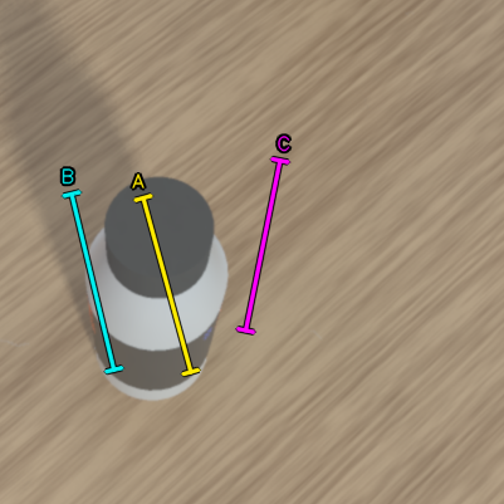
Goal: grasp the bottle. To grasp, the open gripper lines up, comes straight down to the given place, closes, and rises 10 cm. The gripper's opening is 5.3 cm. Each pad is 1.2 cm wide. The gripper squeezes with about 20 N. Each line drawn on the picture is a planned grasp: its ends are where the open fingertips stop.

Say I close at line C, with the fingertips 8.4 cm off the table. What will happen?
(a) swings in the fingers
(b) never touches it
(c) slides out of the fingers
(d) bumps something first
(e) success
b
